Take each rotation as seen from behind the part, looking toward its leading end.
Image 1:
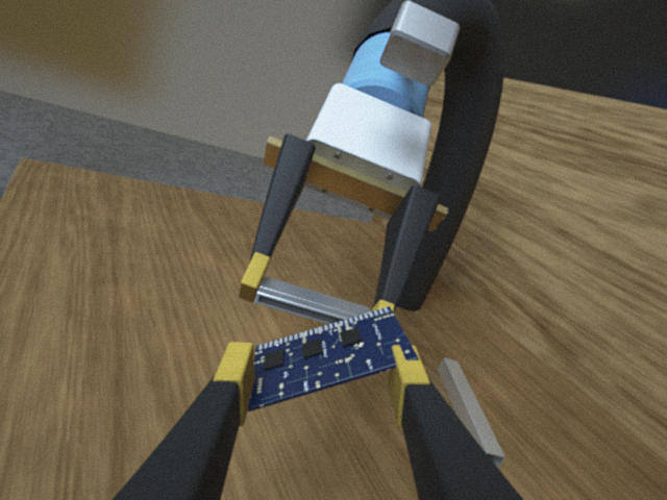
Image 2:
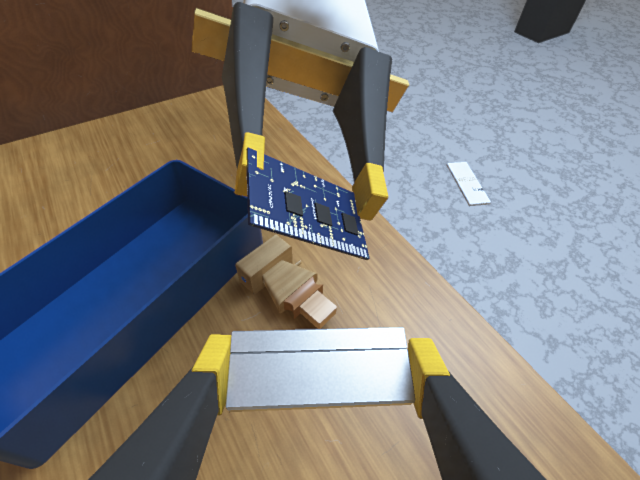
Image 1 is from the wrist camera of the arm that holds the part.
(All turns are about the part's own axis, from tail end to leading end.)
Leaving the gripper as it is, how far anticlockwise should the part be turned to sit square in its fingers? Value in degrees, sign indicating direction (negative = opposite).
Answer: -17

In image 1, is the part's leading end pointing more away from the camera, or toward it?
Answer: away

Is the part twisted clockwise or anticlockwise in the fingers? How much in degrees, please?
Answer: anticlockwise, 17 deg
